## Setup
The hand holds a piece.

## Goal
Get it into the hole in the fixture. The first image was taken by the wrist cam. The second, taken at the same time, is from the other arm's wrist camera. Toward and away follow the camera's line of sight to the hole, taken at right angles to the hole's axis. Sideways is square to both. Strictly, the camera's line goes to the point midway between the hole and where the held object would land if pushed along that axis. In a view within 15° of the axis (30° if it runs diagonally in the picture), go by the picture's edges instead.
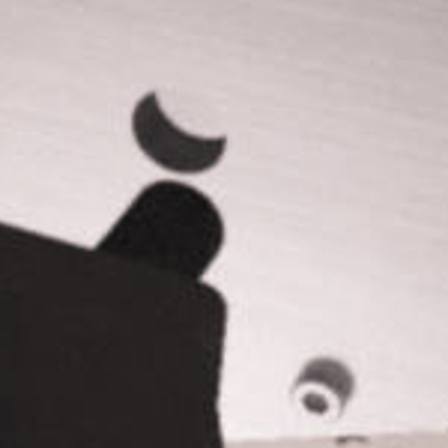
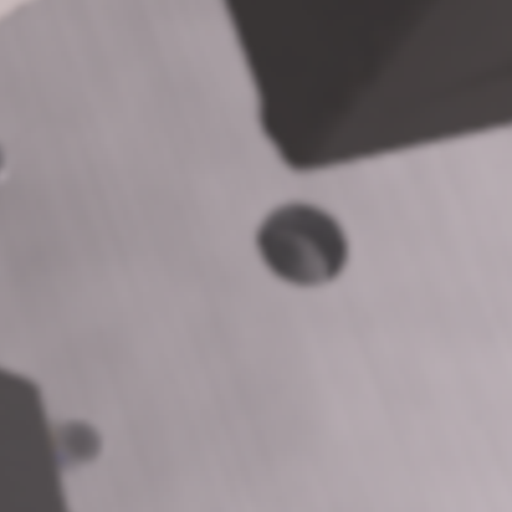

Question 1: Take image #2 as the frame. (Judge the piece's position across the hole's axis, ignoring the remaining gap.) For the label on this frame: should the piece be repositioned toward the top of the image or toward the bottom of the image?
Bottom

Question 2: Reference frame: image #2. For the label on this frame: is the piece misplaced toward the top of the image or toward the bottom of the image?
Top

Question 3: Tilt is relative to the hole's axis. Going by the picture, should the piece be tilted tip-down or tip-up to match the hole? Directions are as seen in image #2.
tip-down

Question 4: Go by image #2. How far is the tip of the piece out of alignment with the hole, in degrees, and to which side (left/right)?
2 degrees, right

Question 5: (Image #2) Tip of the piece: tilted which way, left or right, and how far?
2° to the right

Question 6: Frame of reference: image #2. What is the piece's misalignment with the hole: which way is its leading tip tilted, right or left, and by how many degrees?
Right, 2 degrees

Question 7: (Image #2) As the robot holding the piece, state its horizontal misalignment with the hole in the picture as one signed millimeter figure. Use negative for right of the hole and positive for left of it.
+4.9 mm

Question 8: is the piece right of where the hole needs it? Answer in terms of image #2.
no
